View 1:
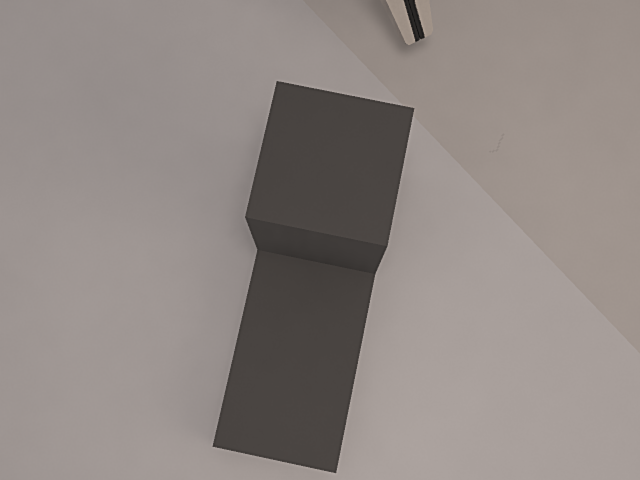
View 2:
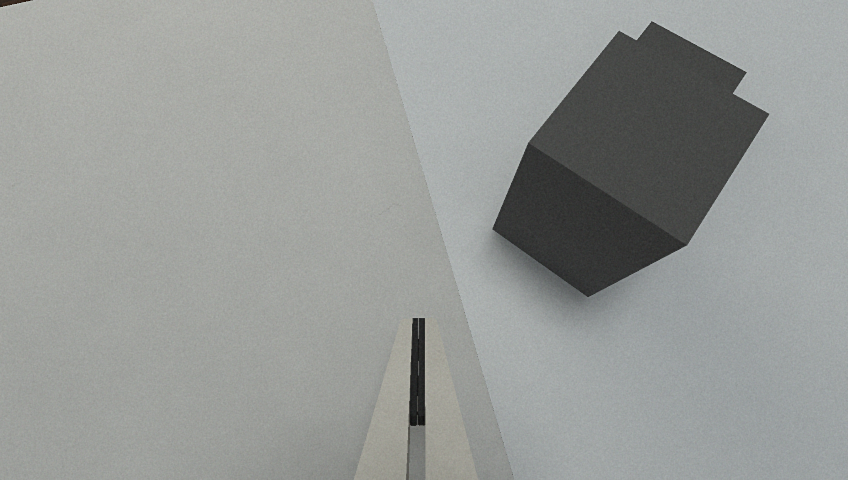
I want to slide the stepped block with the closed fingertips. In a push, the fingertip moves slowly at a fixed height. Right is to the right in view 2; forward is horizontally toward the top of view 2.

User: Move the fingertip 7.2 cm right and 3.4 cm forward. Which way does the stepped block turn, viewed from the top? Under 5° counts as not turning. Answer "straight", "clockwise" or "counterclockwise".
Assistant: counterclockwise
